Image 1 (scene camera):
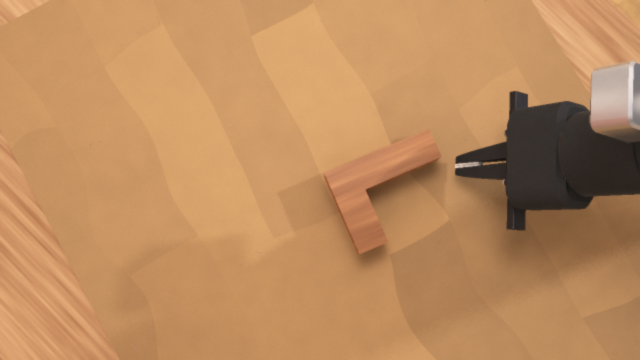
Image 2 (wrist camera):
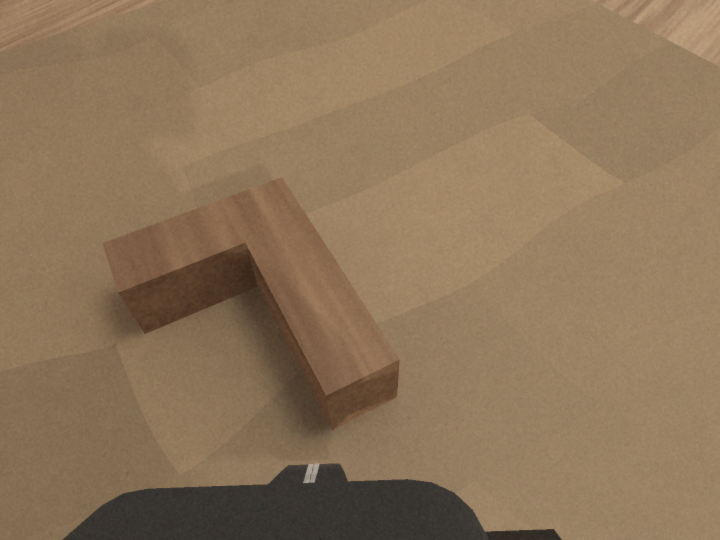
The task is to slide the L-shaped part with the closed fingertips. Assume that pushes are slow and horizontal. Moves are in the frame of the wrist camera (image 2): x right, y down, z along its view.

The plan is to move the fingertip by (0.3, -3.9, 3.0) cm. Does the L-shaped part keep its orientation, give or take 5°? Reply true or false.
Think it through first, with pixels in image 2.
The push goes from (314, 472) to (329, 321).
In image 2, it goes mostly up.
The center of mass is at (263, 283). Projected to the push's height, it's at (265, 291).
The push's line passes right of the center of mass.
Pushing up, right of the center of mass, turns it counterclockwise.
Answer: false

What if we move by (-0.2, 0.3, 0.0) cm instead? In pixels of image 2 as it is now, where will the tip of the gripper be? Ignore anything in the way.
(306, 483)

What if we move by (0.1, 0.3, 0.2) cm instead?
(320, 482)

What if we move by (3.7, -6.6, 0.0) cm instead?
(449, 231)
